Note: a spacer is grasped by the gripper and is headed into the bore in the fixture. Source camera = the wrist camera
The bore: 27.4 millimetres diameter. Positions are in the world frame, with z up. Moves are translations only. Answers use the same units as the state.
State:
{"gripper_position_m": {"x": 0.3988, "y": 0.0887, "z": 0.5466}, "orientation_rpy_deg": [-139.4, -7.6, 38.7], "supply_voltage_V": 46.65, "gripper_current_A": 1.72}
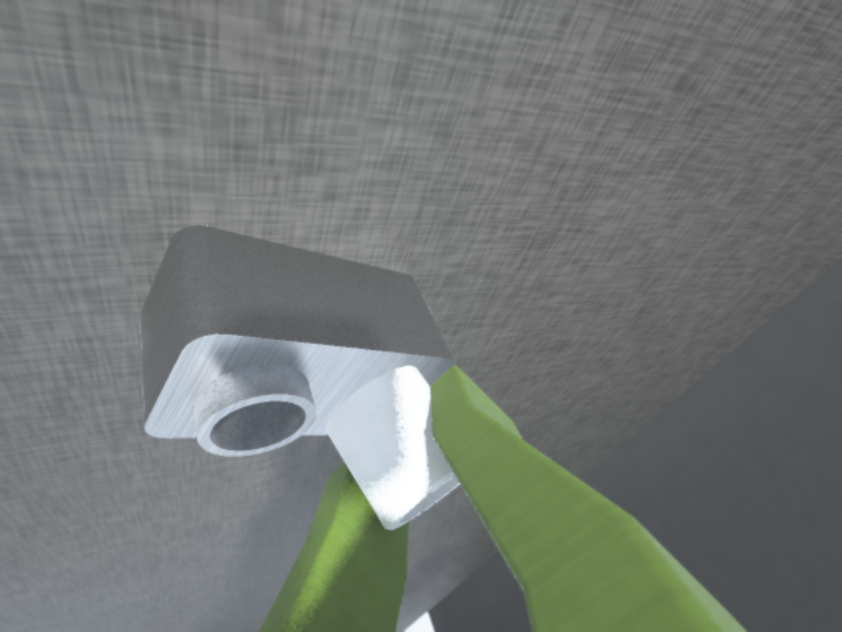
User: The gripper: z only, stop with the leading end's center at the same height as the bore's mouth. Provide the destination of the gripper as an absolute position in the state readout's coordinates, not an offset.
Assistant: {"x": 0.3988, "y": 0.0887, "z": 0.5298}
